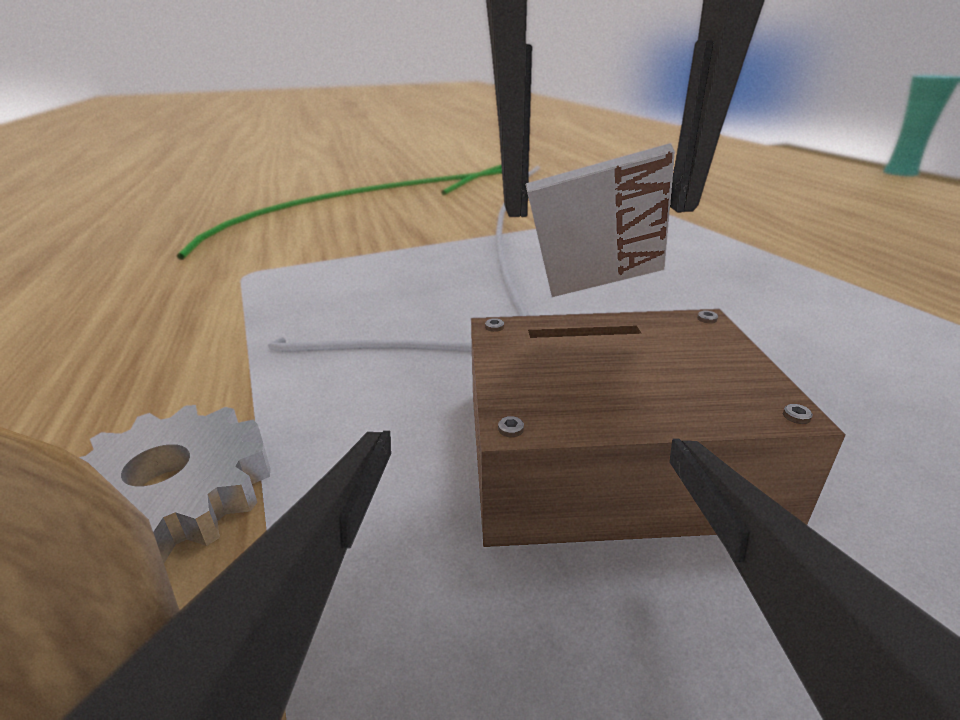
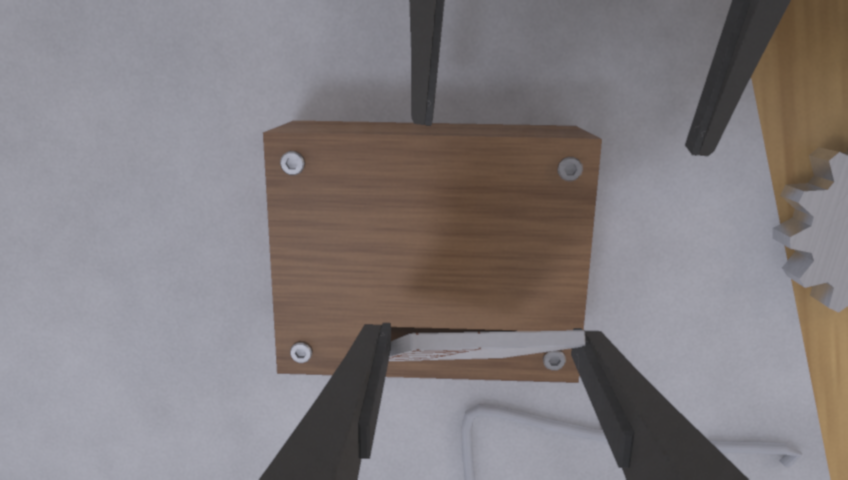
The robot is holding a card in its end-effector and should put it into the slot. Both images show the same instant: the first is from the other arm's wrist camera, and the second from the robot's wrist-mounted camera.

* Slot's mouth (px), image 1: (584, 331)
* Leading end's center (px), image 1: (606, 280)
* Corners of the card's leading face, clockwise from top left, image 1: (550, 290), (661, 262), (664, 270), (551, 298)
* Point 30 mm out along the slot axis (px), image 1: (596, 201)
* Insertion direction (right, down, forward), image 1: [0.02, 0.86, 0.52]
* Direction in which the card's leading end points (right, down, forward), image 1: [0.24, 0.45, 0.86]
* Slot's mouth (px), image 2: (452, 337)
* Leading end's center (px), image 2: (438, 353)
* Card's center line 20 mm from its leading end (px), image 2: (472, 346)
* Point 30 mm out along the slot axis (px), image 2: (454, 421)
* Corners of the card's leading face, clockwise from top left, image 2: (371, 349), (501, 346), (501, 357), (371, 361)
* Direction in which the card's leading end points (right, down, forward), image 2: [-0.23, 0.23, 0.94]
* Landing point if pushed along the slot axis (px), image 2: (439, 321)
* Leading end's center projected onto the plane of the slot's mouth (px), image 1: (599, 338)
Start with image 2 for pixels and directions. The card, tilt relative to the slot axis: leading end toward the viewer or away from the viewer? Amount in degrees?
30 degrees away
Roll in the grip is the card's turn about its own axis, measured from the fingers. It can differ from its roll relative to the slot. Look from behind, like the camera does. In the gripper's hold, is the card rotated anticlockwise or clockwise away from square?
It's rotated anticlockwise by 4 degrees.
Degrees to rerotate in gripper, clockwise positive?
+4°
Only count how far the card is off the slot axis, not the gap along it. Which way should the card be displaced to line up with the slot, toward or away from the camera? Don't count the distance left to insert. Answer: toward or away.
away
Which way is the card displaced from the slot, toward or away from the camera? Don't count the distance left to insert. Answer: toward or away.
toward
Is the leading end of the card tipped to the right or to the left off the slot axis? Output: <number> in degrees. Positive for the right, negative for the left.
-15
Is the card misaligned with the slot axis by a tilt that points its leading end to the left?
Yes
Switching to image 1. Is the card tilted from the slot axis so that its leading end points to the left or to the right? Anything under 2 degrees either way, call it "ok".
Right
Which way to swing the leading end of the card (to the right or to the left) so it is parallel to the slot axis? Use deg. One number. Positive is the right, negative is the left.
-6
